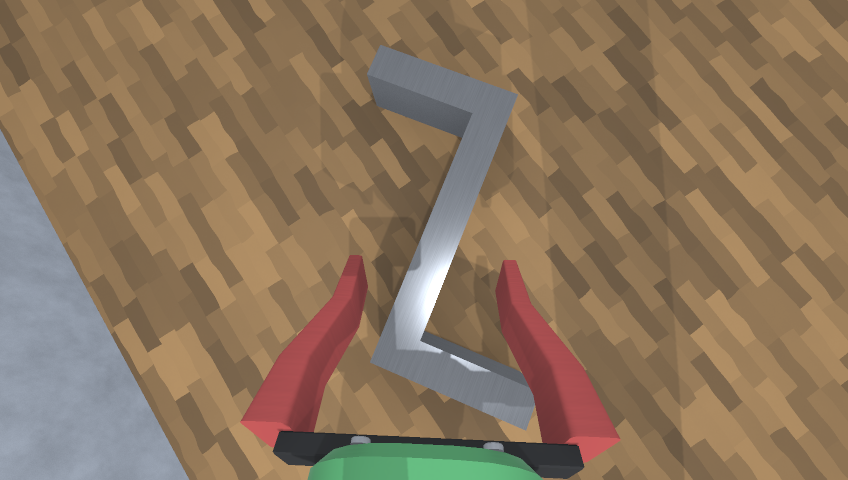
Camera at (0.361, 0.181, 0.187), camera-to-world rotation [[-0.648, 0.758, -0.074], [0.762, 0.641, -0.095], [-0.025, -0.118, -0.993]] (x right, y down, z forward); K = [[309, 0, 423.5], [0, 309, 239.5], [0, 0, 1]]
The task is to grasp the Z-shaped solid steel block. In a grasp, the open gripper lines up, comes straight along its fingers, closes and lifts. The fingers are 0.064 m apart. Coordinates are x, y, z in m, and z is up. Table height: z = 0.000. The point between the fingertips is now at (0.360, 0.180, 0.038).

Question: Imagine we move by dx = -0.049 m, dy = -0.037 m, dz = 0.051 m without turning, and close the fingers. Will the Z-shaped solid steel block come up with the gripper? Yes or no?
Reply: No
